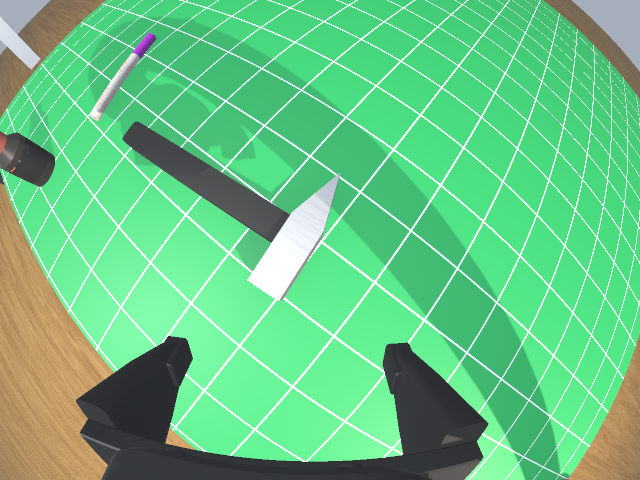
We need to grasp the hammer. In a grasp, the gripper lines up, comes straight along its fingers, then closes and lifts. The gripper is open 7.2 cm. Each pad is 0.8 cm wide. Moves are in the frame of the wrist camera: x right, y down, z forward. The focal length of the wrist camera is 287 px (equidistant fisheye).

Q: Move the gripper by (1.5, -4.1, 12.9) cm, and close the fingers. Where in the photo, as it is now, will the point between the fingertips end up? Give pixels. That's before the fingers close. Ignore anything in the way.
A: (322, 240)

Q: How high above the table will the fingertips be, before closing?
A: 1.7 cm

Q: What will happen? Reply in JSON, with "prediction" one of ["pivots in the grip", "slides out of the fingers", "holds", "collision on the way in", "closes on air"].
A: {"prediction": "collision on the way in"}

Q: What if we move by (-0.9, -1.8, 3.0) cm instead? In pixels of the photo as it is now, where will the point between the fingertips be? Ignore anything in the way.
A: (271, 292)

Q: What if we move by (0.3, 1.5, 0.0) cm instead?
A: (292, 391)

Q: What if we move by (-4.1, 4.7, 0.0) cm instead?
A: (198, 442)

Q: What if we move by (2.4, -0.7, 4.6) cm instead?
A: (342, 308)
